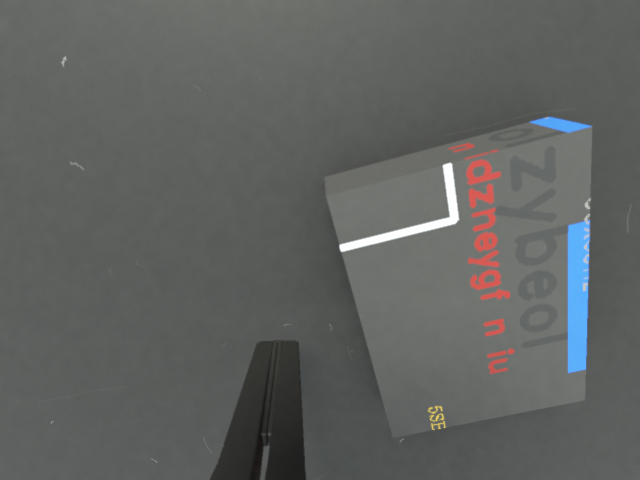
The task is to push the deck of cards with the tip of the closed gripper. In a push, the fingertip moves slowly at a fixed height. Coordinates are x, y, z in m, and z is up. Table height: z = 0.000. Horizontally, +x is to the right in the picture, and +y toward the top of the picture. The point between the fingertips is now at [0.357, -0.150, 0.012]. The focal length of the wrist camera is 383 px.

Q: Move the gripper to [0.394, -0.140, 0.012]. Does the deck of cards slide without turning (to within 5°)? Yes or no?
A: Yes
